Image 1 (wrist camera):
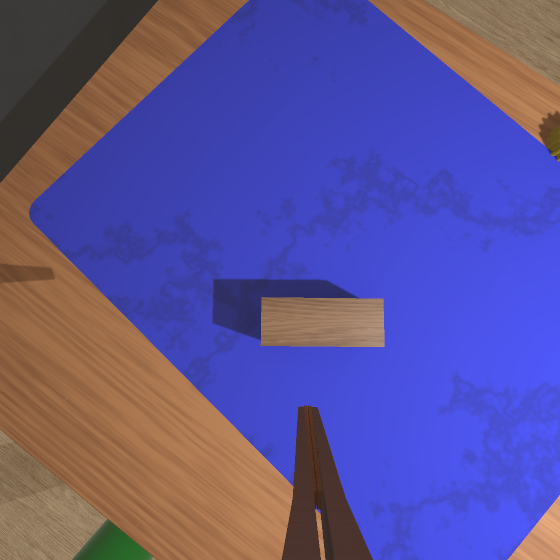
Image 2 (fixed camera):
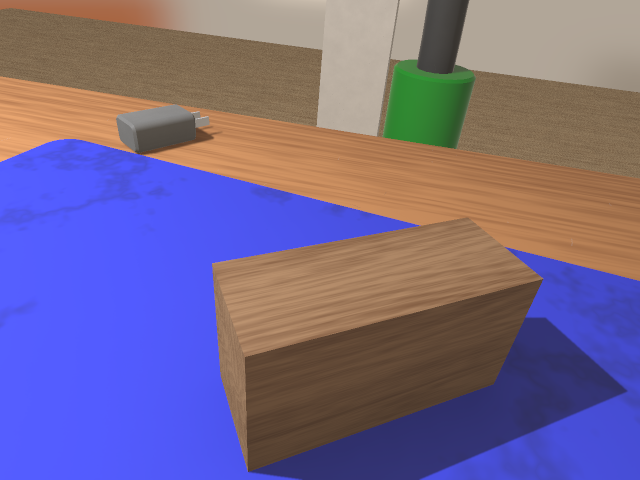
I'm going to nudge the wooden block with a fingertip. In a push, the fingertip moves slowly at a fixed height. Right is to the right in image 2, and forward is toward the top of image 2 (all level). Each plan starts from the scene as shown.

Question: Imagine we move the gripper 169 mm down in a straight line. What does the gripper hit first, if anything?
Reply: Nothing

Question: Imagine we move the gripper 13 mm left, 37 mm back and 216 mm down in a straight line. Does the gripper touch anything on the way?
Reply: Yes

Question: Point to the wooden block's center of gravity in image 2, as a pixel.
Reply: [369, 331]

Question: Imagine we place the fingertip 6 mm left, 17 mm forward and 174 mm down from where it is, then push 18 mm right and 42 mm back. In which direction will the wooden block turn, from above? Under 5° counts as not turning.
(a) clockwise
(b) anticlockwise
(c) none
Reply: a

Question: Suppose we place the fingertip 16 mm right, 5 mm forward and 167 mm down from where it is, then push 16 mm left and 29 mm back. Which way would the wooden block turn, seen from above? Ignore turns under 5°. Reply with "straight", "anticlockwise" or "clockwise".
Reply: clockwise

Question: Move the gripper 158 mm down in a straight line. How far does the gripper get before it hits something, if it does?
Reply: All the way

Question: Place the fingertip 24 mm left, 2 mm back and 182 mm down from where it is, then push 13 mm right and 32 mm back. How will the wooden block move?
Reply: It slides along with almost no turn.

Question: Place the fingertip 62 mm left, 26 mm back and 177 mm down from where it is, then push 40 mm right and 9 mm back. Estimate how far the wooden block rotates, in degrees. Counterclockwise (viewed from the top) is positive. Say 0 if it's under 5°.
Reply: 10

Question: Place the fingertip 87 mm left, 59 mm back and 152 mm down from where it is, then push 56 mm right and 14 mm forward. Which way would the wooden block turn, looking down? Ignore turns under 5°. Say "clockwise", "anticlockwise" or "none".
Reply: none

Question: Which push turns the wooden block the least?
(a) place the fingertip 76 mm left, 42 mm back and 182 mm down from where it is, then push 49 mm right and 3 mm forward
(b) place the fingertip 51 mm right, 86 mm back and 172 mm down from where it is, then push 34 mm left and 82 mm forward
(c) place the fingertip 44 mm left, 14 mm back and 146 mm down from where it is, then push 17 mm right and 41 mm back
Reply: (a)

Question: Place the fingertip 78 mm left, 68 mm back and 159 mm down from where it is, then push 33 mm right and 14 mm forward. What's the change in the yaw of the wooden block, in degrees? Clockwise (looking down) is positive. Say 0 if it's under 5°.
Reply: 0

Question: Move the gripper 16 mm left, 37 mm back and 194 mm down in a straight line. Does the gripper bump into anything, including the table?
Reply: Yes.

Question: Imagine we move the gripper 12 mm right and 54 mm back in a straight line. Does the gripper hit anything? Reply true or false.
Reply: false
